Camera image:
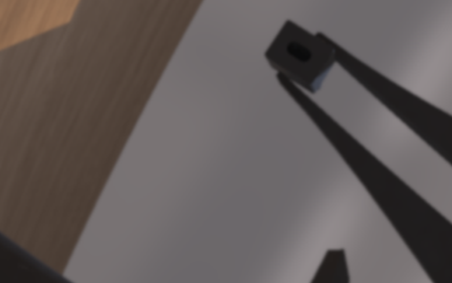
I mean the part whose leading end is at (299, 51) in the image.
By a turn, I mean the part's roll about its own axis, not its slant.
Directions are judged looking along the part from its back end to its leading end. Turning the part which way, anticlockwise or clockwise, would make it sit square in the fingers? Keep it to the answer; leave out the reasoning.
Anticlockwise

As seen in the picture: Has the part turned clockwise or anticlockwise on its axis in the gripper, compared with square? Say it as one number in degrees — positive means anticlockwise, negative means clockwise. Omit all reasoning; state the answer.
11

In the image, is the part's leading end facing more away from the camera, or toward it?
Toward

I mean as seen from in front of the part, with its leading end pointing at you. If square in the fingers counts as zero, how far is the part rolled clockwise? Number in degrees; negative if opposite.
-11
